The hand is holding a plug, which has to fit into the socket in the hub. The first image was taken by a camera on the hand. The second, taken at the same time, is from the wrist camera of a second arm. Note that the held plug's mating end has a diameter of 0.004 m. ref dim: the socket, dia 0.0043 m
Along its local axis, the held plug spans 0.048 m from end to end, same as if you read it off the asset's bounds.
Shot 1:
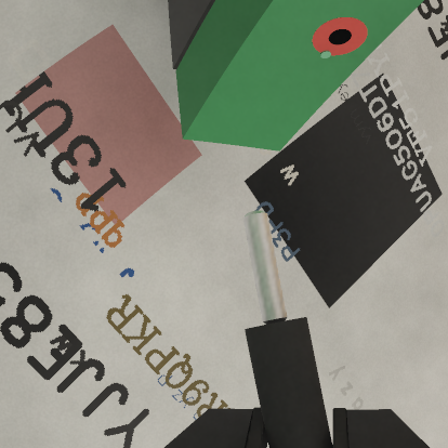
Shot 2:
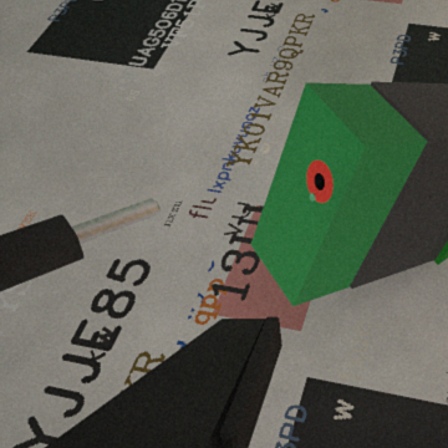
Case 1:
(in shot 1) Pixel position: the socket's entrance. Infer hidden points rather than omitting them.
(340, 36)

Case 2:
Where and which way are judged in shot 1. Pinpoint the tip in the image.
(254, 212)

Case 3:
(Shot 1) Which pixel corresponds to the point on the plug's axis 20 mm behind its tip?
(278, 335)

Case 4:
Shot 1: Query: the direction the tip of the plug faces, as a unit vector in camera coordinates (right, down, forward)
[-0.20, -0.98, 0.02]

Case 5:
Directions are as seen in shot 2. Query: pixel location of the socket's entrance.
(319, 181)

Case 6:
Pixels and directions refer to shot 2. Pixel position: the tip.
(157, 205)

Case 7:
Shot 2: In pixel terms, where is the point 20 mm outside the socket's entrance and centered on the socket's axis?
(244, 192)

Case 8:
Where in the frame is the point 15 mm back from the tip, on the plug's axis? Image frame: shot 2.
(87, 231)

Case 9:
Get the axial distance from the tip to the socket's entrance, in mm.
30.3 mm

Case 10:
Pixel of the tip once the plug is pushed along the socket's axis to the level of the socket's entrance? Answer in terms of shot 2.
(272, 188)

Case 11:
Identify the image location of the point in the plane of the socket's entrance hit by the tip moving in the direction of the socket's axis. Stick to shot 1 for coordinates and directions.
(230, 71)

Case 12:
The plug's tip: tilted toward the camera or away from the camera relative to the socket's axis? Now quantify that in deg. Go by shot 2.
toward, 3°

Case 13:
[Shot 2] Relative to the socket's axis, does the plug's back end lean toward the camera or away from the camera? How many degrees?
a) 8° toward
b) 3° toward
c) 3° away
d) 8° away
c

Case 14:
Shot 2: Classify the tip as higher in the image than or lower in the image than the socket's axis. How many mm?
lower, 0.1 mm

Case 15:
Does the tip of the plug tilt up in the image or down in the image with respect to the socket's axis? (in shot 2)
up

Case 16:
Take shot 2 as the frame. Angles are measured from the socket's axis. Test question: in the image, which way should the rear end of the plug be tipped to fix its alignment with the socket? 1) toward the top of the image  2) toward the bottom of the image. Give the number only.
1

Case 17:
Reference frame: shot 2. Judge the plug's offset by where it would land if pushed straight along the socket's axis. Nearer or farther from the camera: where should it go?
nearer

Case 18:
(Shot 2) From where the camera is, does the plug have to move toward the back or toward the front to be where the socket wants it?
front
